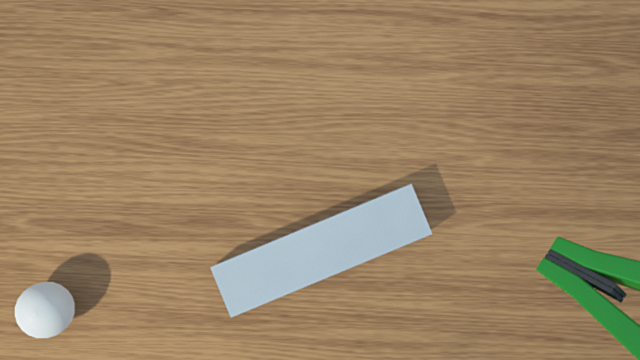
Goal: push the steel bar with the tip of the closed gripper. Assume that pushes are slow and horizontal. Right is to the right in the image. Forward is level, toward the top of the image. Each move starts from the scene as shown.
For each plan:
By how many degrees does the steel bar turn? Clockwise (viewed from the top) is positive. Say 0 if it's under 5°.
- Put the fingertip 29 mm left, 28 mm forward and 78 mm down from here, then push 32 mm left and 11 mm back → 0
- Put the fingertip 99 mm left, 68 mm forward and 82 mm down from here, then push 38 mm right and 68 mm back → 36
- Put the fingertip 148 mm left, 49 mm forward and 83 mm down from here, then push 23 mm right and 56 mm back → -31
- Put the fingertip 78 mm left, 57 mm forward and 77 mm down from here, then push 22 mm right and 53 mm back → 32
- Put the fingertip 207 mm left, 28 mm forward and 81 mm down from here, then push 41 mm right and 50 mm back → -25
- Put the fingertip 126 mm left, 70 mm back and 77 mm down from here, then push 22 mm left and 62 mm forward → 25
